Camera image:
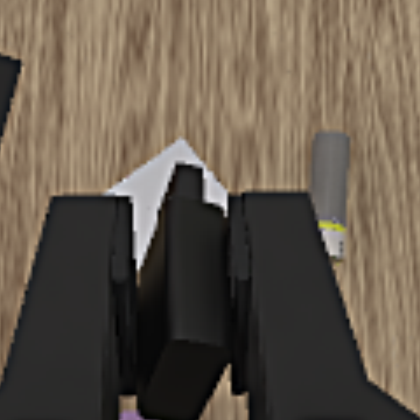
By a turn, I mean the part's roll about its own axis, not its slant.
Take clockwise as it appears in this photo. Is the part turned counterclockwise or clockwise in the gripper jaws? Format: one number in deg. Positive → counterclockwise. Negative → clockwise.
-17

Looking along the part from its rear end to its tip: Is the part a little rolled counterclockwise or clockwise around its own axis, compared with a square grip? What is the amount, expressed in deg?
Clockwise, 17°

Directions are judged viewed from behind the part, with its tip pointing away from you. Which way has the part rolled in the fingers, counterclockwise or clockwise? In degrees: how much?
Clockwise, 17°

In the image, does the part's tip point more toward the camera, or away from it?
Away

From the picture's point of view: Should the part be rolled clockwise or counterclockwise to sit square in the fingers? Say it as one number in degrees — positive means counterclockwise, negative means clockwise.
+17
